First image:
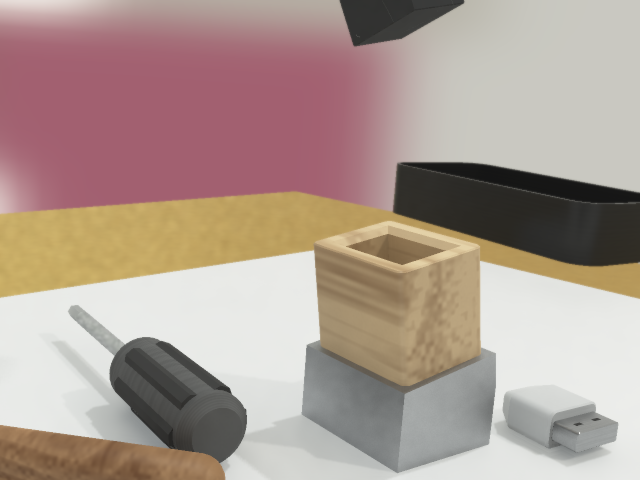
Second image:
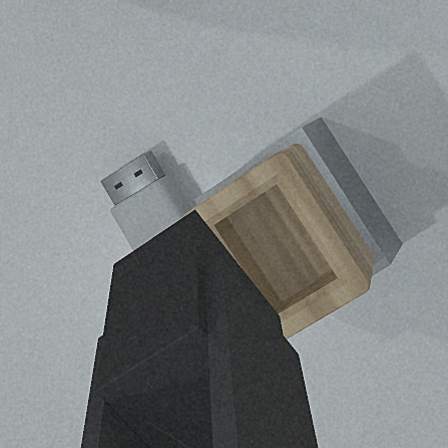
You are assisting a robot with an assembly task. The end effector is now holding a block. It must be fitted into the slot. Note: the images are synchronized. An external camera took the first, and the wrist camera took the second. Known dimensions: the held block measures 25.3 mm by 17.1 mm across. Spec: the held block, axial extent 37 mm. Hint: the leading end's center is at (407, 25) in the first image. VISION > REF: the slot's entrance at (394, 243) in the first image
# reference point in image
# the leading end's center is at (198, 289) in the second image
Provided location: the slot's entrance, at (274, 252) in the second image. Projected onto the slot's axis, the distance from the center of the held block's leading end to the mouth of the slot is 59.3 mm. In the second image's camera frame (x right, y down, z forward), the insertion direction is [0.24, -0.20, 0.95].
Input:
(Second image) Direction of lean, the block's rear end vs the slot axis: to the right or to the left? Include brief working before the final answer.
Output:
Leading end at (198, 289)
30 mm back along its center line: (201, 391)
If it were straight, that would be at (151, 336)
The difference has a component of 46.4 px to the right
At about 6.84 px/mm, that's 46.4 / 6.84 = 6.8 mm
Its rear end leans asin(6.8 / 30) = 13° that way, so its leading end points to the left
Final answer: Right

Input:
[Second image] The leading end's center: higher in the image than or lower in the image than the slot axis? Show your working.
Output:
Leading end at (198, 289), slot at (274, 252)
Gap along the axis ≈ 59.3 mm
Pushed straight in, it lands at (253, 235)
Its miss has a component of 16.5 px toward the top of the picture
Scale that way ≈ 4.18 px/mm
Offset = 16.5 / 4.18 = 3.9 mm
Final answer: Higher

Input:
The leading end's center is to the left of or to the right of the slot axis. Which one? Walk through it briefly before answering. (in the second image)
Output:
Leading end at (198, 289), slot at (274, 252)
Gap along the axis ≈ 59.3 mm
Pushed straight in, it lands at (253, 235)
Its miss has a component of 21.1 px to the left
Scale that way ≈ 4.21 px/mm
Offset = 21.1 / 4.21 = 5.0 mm
Final answer: Left

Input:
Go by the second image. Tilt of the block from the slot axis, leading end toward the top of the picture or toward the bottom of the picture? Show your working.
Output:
Leading end at (198, 289)
30 mm back along its center line: (201, 391)
If it were straight, that would be at (151, 336)
The difference has a component of 55.9 px toward the bottom of the picture
At about 6.75 px/mm, that's 55.9 / 6.75 = 8.3 mm
Its rear end leans asin(8.3 / 30) = 16° that way, so its leading end points toward the top of the picture
Final answer: Up
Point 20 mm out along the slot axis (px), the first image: (392, 174)
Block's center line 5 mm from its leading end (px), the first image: (402, 6)
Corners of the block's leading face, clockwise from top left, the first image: (353, 47), (414, 10), (464, 3), (401, 38)
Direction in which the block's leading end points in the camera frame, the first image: [0.30, 0.95, 0.02]
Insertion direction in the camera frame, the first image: [0.06, 0.95, 0.29]
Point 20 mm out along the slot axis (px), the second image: (261, 269)
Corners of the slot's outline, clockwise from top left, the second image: (212, 226), (275, 184), (337, 279), (272, 318)
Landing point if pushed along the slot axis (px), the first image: (414, 246)

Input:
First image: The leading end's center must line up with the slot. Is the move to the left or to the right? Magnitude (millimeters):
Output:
5.5 mm left

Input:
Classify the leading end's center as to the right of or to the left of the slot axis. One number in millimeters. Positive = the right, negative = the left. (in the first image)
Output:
5.5

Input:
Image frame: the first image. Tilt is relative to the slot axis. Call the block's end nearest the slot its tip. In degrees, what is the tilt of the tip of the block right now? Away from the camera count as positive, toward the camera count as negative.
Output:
-15°

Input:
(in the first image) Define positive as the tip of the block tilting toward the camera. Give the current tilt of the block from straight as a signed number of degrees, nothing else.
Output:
15
